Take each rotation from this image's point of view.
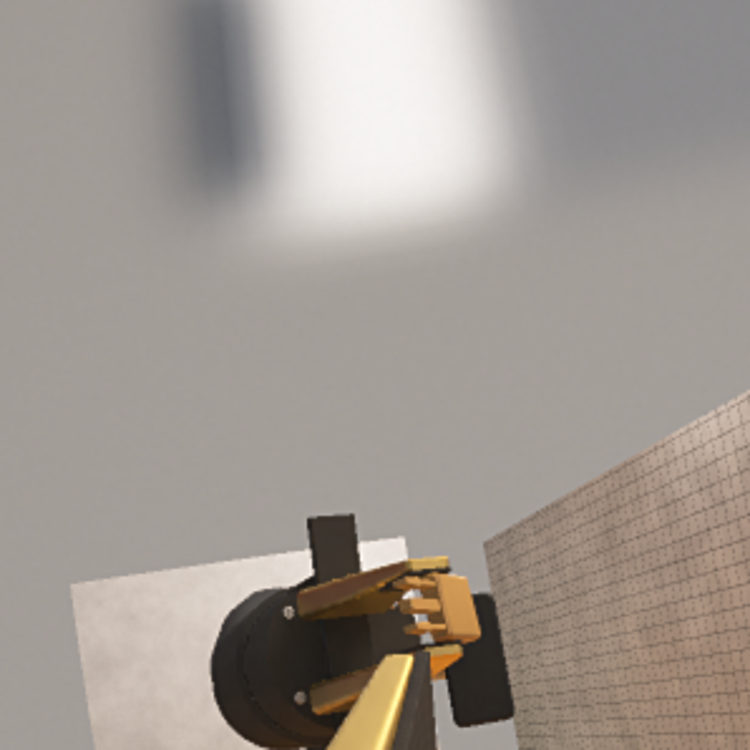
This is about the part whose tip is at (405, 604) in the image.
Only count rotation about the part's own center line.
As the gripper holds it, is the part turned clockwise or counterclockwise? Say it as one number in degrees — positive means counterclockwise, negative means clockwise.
6

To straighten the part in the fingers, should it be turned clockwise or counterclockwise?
clockwise
